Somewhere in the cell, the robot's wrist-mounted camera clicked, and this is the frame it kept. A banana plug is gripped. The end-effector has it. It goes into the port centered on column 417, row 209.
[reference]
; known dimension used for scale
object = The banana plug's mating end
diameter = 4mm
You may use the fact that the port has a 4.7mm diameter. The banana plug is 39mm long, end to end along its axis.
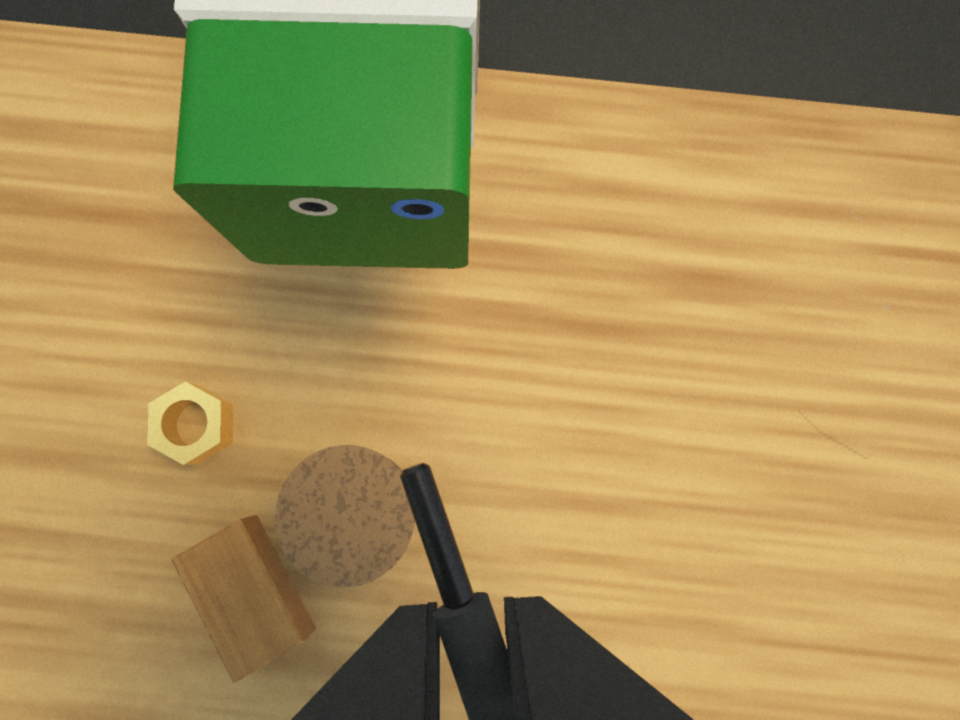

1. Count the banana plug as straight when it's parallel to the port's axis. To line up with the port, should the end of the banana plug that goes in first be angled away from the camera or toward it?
away
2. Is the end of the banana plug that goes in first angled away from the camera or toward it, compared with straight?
toward
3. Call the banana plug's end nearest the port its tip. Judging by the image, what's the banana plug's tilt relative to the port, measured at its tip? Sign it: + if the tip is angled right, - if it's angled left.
-21°
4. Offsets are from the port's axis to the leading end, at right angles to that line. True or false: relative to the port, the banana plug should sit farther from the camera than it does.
True
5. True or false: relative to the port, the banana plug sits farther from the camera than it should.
False
